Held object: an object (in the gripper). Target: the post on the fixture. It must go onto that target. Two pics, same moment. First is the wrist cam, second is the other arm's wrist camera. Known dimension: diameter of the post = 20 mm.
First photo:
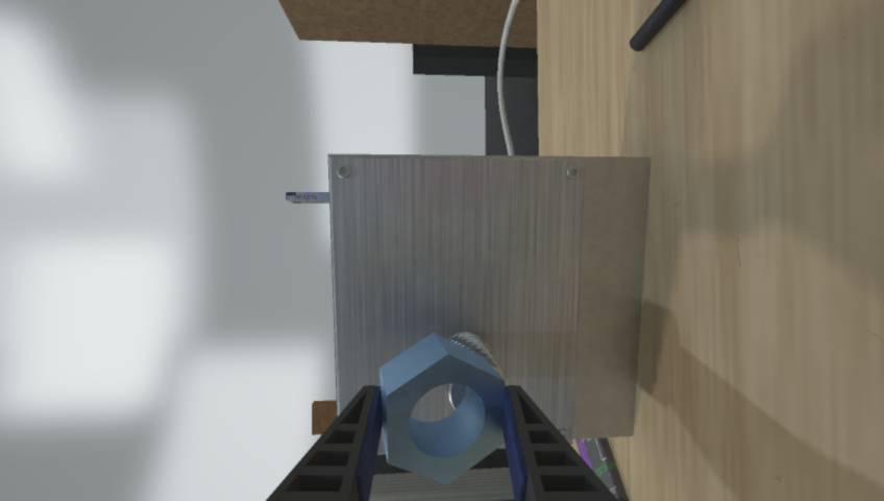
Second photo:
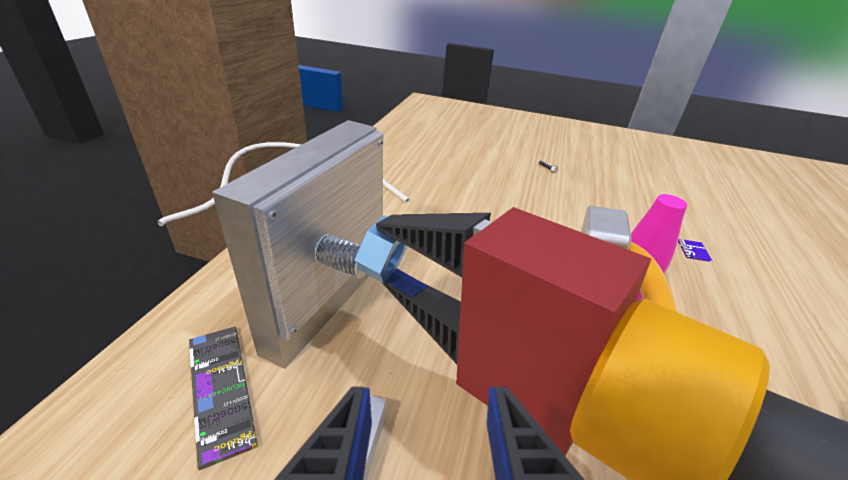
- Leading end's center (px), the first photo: [433, 390]
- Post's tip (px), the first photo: [478, 393]
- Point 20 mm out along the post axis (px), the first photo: [491, 429]
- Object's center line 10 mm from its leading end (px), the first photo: [441, 407]
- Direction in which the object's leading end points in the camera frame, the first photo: [-0.25, -0.13, 0.96]
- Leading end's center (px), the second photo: [371, 243]
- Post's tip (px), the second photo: [365, 263]
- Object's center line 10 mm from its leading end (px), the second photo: [385, 250]
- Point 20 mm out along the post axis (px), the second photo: [393, 273]
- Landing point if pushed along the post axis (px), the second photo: [367, 241]
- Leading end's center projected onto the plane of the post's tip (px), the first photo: [432, 385]
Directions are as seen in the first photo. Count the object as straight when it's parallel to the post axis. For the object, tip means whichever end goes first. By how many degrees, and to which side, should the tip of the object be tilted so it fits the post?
10° to the right
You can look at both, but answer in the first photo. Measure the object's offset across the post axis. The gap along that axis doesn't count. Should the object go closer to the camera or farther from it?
Farther
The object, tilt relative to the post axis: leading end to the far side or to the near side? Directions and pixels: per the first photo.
Near side
